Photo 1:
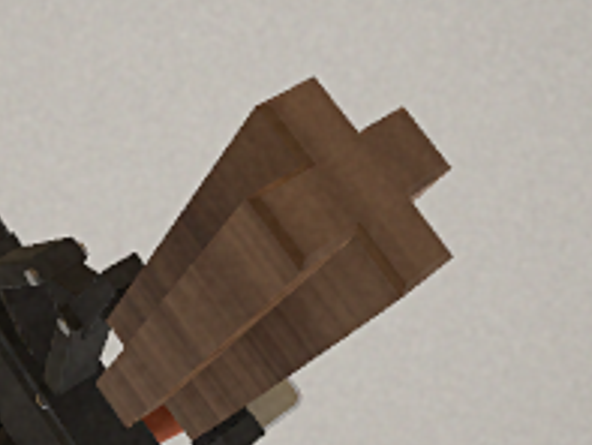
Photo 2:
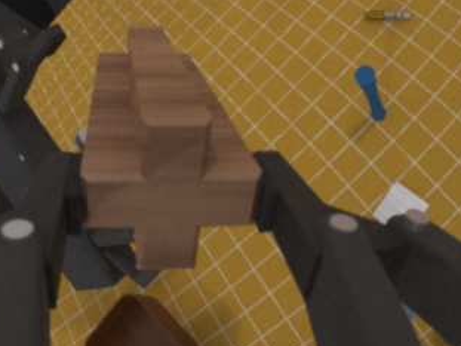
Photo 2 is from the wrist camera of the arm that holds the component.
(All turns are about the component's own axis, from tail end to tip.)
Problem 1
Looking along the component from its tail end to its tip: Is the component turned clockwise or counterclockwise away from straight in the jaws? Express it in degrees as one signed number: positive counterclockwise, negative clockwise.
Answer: 0
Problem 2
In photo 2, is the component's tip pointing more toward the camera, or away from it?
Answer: away
